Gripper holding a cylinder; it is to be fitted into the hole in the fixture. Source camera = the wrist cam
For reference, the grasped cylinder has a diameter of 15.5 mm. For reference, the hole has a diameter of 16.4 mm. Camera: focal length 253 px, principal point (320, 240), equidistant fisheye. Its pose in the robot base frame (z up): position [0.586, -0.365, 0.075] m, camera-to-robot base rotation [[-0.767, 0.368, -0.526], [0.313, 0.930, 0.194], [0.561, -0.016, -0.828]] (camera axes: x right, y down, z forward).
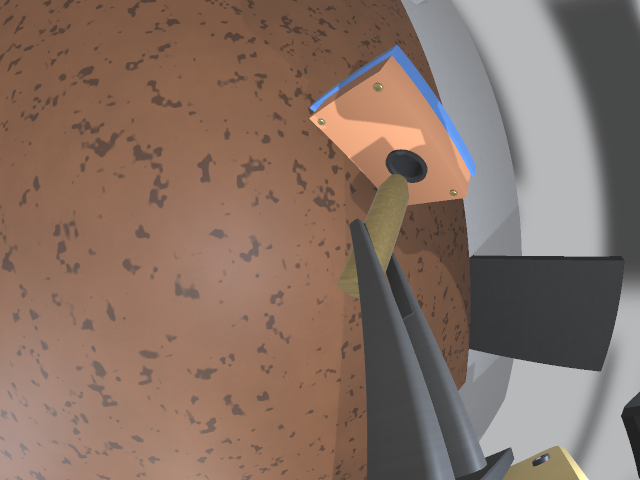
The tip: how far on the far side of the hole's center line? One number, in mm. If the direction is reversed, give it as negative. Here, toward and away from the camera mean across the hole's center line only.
-0.8
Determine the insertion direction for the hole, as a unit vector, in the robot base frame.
[-0.82, -0.57, 0.00]
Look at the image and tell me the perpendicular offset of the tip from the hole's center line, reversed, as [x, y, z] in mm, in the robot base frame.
[-0.8, 1.2, 0.1]
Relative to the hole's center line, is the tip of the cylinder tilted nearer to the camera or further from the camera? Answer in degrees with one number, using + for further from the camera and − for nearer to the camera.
9
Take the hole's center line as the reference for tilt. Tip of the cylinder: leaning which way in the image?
Left
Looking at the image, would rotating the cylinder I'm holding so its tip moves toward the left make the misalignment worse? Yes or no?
Yes
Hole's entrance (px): (405, 167)
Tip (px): (397, 182)
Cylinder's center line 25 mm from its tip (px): (384, 219)
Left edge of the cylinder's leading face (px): (388, 178)
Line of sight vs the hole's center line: 48°
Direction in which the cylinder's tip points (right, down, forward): [0.41, -0.78, 0.46]
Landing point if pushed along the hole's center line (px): (404, 166)
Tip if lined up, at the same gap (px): (399, 184)
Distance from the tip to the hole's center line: 1.4 mm
